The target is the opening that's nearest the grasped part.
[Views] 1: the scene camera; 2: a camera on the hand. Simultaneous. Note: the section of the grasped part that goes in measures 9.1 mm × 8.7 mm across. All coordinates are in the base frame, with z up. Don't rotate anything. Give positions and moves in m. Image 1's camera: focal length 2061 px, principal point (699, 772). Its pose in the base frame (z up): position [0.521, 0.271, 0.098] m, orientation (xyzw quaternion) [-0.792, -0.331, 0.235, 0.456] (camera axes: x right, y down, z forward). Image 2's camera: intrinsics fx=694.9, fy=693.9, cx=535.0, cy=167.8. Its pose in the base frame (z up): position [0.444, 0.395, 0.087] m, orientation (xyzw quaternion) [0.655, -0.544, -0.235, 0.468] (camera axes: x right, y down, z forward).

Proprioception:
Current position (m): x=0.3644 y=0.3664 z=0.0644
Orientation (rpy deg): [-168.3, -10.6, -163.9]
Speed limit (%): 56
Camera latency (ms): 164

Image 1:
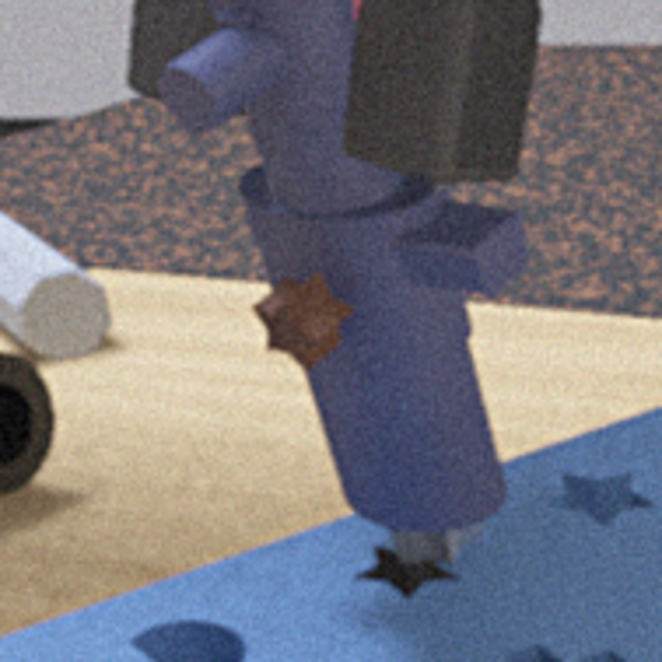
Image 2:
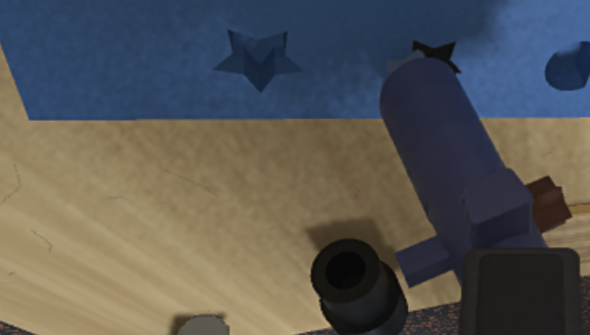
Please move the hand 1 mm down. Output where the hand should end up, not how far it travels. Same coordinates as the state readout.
x=0.3644 y=0.3664 z=0.0634
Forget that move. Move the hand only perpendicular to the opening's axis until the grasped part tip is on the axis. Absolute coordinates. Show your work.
Now at x=0.3644 y=0.3664 z=0.0644
Move by x=0.0001 y=-0.0041 z=0.0000
x: 0.3644 + 0.0001 = 0.3645
y: 0.3664 - 0.0041 = 0.3623
z: 0.0644 + 0.0000 = 0.0644
Answer: x=0.3645 y=0.3623 z=0.0644
